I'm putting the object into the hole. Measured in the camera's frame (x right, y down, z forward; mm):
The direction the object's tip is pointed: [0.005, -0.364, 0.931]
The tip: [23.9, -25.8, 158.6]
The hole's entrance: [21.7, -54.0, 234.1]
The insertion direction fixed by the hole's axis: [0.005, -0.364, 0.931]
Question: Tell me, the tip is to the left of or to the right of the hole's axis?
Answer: Right
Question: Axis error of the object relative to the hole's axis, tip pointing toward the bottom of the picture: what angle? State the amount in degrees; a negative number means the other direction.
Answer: 0
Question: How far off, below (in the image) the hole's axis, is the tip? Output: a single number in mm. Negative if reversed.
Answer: -1.1
